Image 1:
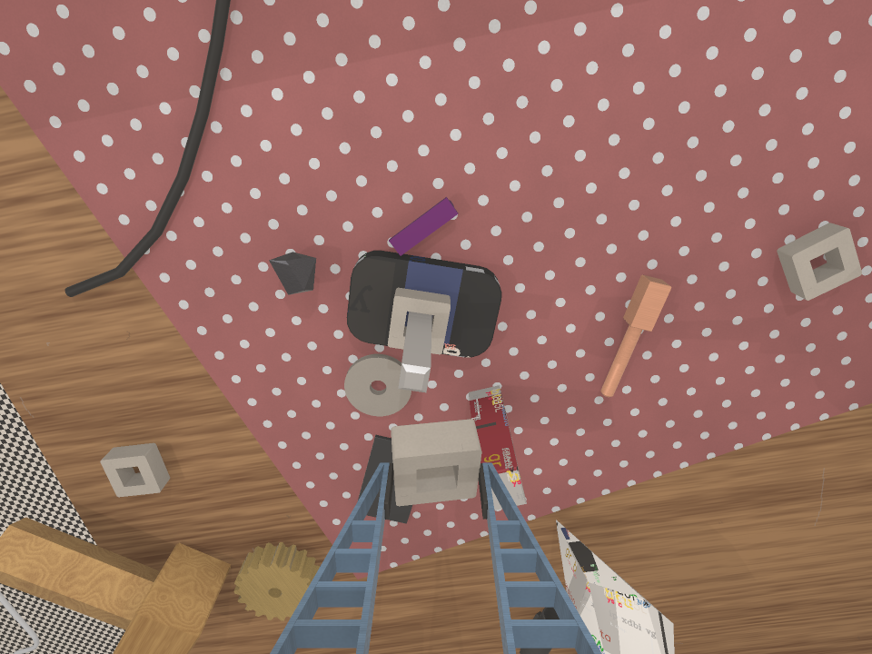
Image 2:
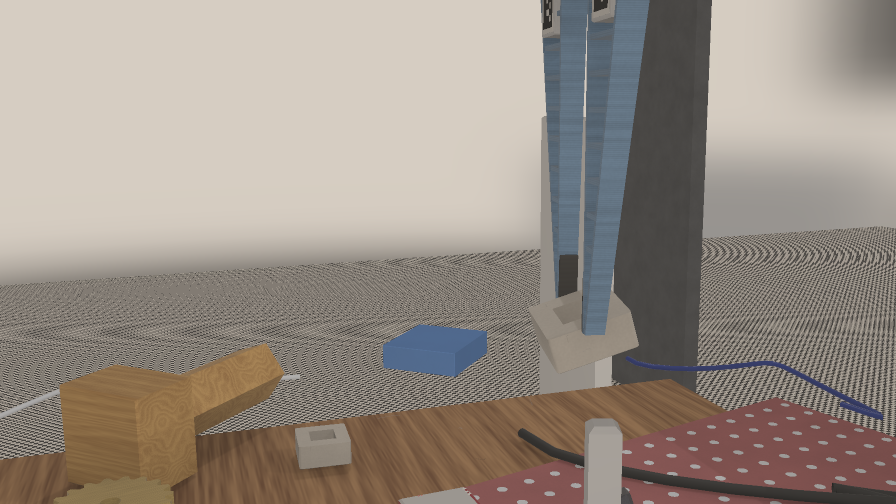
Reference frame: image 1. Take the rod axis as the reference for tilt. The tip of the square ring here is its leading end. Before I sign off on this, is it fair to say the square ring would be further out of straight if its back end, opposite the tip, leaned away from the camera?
Yes
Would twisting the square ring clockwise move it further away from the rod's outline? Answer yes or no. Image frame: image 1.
No
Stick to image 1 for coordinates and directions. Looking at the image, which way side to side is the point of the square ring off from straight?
Left
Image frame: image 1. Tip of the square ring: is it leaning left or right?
Left.
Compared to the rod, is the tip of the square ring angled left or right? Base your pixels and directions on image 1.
Left.
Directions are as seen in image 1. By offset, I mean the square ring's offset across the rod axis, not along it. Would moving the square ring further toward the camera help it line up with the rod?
Yes
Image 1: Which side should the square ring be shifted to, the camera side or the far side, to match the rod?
The camera side, 8 mm.
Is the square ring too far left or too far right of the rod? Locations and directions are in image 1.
right
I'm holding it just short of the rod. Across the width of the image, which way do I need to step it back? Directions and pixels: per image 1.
To the left.
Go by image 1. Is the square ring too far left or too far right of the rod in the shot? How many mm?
Right, 7 mm
